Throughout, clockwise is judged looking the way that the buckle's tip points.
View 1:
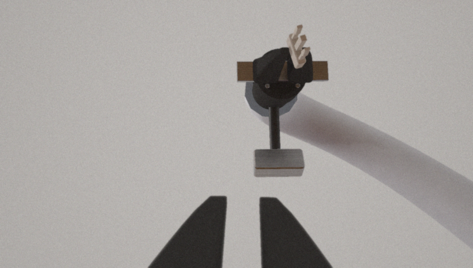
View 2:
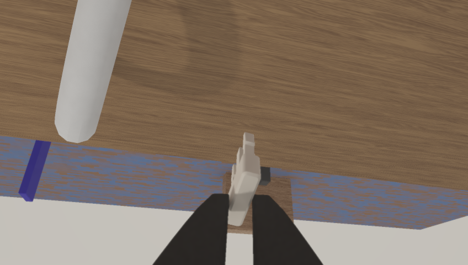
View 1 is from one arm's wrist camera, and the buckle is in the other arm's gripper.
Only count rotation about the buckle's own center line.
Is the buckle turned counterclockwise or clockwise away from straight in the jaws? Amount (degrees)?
Clockwise, 16°
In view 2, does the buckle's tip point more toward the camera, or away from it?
Away
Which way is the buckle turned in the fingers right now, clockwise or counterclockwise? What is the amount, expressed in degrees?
Clockwise, 16°
